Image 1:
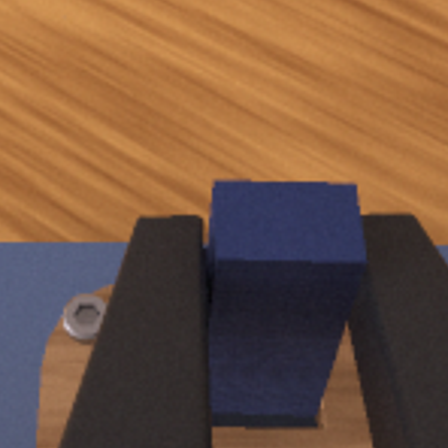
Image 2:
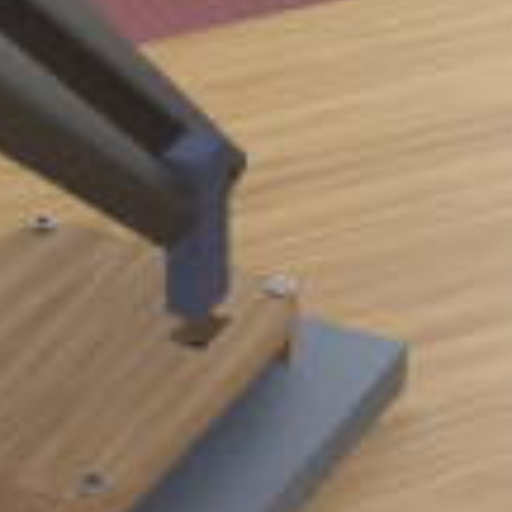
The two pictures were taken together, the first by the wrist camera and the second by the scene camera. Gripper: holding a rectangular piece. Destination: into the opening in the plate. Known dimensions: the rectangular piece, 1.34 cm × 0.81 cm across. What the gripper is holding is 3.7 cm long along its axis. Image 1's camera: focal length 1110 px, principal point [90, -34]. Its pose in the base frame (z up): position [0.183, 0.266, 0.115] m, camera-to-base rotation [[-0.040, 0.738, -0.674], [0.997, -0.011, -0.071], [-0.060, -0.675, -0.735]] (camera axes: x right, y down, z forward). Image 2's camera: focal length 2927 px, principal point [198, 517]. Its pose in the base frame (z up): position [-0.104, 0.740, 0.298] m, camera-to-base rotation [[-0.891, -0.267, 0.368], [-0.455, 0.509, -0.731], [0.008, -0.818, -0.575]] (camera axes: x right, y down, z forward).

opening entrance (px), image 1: [262, 391]
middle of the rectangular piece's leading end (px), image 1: [255, 379]
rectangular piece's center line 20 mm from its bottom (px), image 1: [271, 302]
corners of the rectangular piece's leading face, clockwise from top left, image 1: [196, 343], [309, 346], [316, 416], [198, 412]
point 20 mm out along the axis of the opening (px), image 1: [272, 318]
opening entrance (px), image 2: [199, 329]
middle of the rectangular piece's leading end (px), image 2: [198, 302]
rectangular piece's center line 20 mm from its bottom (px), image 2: [197, 219]
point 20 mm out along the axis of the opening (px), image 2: [200, 245]
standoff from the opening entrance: 5.6 mm
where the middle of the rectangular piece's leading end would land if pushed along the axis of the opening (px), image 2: [198, 325]
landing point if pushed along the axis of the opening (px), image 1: [253, 397]

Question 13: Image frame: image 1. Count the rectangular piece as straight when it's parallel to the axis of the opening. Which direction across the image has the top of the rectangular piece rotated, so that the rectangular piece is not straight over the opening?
Right

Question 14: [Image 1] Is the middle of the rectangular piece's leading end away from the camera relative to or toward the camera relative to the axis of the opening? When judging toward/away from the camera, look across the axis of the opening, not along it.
toward

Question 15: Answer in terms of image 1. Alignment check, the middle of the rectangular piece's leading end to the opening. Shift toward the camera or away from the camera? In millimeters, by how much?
1.0 mm away

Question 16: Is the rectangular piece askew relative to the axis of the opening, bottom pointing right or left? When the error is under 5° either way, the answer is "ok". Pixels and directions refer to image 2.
ok

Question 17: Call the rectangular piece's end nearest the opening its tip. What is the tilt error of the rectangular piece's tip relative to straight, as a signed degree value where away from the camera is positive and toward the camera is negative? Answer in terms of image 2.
+2°

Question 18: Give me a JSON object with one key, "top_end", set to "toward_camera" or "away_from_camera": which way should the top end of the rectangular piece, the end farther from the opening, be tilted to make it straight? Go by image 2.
{"top_end": "away_from_camera"}
